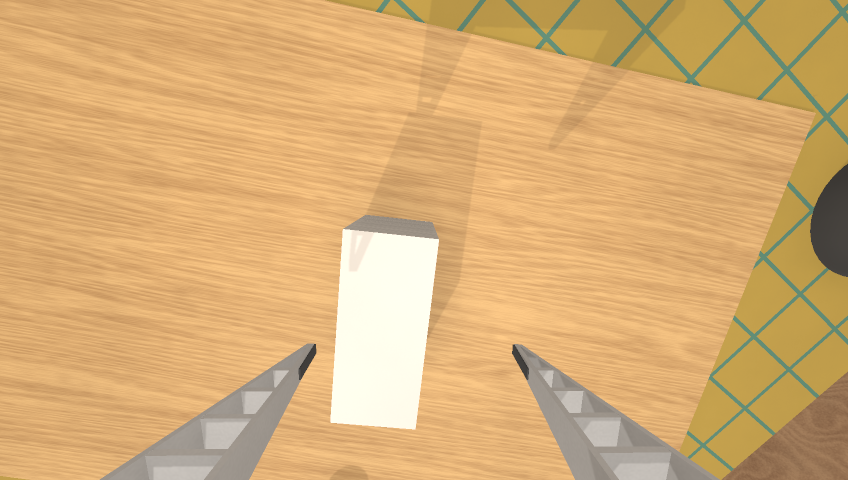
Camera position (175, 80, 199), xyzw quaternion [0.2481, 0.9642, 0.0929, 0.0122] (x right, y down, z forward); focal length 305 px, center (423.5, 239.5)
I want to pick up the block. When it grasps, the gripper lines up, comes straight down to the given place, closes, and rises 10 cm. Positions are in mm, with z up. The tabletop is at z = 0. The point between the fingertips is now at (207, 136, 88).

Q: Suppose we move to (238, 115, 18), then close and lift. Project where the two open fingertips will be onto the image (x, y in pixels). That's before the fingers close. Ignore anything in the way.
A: (292, 283) and (418, 284)

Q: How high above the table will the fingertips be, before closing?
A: 18 mm

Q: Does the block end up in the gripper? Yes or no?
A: No

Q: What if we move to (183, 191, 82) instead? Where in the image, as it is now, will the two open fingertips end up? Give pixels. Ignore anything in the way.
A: (435, 415) and (610, 414)

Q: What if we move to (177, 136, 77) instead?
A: (386, 301) and (569, 302)

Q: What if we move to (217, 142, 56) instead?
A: (326, 331) and (480, 332)

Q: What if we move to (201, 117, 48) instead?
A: (331, 270) and (483, 272)
